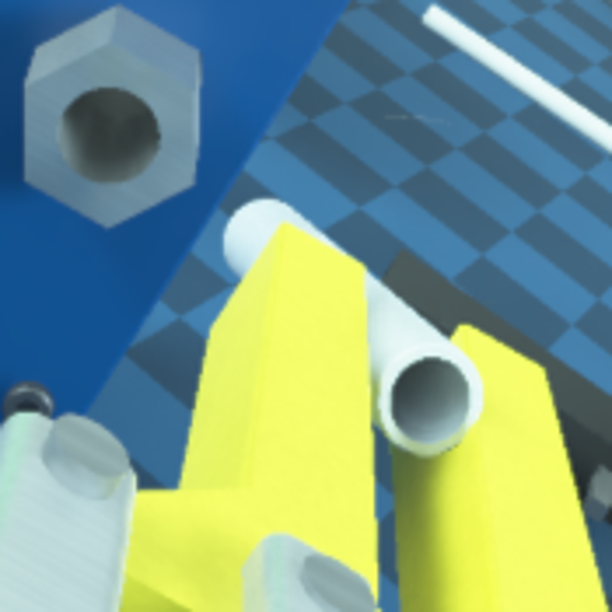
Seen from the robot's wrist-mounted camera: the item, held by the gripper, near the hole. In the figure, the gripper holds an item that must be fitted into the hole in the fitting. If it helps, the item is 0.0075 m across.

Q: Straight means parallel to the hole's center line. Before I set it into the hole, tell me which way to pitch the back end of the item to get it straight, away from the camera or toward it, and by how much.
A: Away from the camera by 15°

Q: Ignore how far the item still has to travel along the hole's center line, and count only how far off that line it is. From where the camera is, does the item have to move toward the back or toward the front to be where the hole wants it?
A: front

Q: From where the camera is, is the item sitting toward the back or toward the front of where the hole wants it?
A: back

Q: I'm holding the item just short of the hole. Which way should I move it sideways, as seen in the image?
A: Left.

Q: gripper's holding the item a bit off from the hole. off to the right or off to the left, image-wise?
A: to the right

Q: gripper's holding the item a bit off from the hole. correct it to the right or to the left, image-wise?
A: to the left

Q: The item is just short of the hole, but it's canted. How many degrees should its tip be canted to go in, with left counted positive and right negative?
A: -12°

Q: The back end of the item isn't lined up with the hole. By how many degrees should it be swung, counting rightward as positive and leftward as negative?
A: -12°

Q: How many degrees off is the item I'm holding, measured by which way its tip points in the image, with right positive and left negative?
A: -12°
